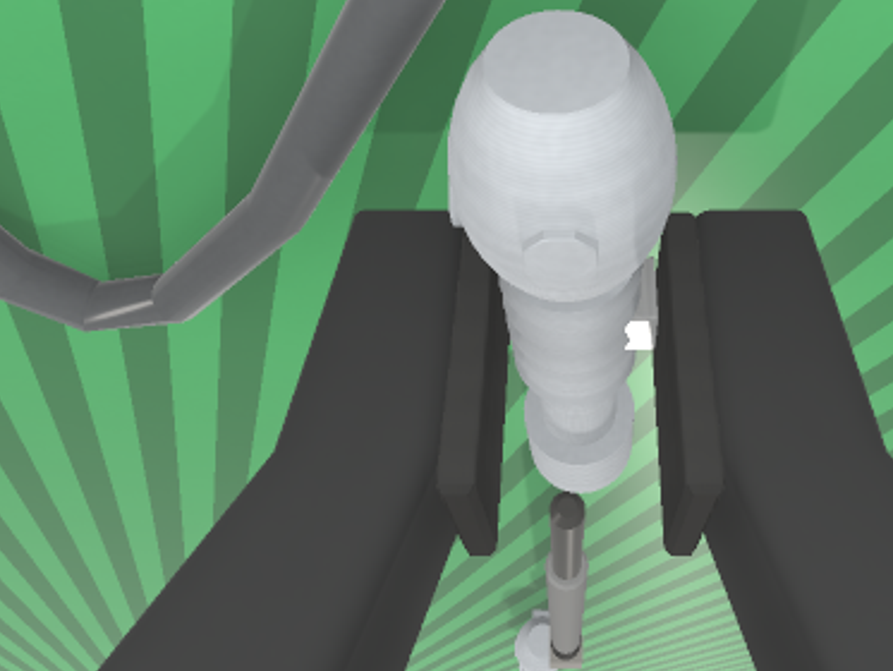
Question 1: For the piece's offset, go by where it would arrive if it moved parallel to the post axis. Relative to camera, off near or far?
Far

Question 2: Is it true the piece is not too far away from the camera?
No

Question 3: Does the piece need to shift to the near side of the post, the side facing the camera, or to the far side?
near

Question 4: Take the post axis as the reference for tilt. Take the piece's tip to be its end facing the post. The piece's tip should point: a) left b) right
a

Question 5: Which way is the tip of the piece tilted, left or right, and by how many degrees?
Right, 2 degrees

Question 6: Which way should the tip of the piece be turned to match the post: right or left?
Left

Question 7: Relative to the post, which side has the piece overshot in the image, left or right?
Right

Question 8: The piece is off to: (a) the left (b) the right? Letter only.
b
